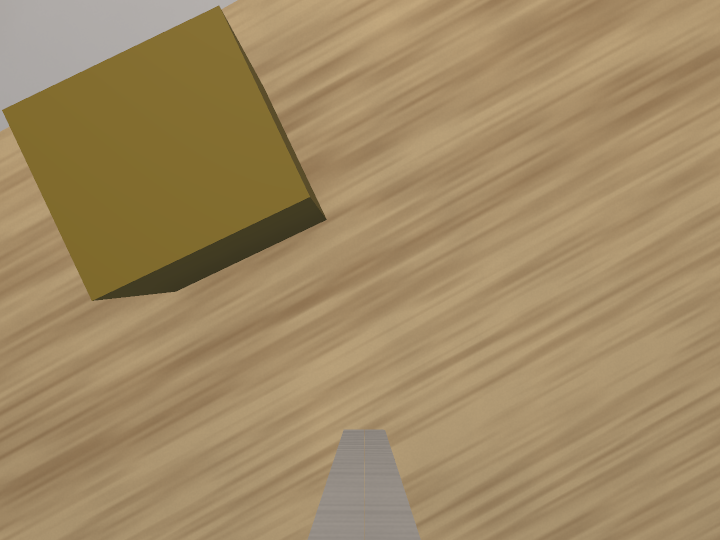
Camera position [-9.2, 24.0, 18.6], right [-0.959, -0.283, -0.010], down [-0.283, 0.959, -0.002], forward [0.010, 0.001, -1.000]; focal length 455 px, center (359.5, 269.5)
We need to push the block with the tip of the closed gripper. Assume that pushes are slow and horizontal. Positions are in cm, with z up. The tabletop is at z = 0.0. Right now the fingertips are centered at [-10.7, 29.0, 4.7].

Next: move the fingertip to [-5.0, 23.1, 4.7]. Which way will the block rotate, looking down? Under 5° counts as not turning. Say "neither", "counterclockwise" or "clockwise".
counterclockwise

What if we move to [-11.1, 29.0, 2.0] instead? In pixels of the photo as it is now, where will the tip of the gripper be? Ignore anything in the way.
[375, 414]

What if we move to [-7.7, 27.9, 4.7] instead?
[279, 378]
